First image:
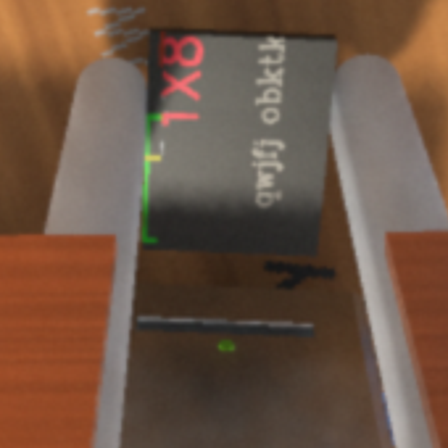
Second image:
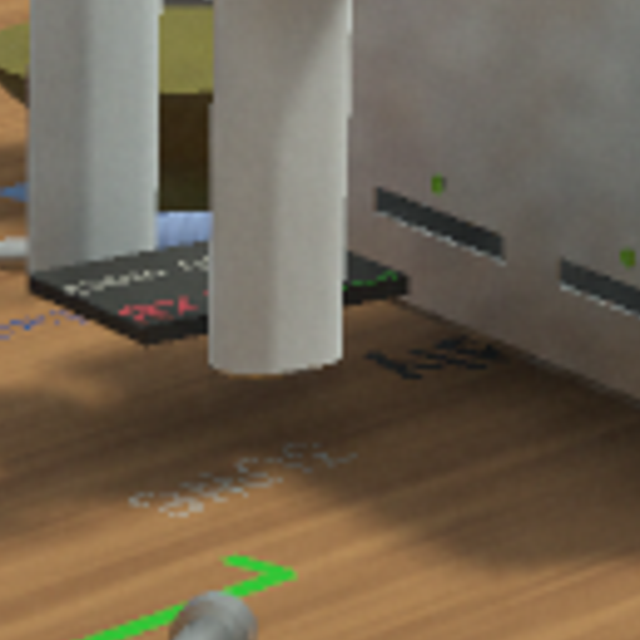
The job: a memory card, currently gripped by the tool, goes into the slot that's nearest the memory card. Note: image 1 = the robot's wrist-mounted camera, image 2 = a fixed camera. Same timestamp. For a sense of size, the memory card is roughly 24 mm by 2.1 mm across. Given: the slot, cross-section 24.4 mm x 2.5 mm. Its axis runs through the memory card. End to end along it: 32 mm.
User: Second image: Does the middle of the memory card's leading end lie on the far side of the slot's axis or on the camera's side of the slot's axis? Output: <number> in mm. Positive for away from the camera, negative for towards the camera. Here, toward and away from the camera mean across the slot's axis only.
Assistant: 1
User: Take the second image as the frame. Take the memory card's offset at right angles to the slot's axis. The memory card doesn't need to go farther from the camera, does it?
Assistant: No, it doesn't.
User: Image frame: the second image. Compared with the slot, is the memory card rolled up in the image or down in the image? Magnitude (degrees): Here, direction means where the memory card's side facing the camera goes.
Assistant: 0 degrees
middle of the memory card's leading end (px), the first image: (229, 249)
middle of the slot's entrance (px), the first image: (225, 327)
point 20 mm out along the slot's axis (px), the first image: (233, 204)
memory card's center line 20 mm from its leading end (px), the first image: (237, 118)
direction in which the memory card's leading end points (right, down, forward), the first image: [-0.04, 0.92, 0.38]
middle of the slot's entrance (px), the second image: (438, 224)
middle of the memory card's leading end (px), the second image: (347, 258)
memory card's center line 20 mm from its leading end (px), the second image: (184, 290)
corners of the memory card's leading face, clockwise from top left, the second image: (287, 224), (409, 274), (409, 294), (287, 243)
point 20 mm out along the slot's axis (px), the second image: (277, 248)
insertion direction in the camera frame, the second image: [0.88, -0.21, 0.43]
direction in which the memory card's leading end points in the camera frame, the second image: [0.87, -0.24, 0.42]
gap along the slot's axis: 11 mm
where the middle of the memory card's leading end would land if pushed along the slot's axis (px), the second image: (437, 245)
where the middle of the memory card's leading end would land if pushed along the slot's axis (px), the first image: (225, 317)
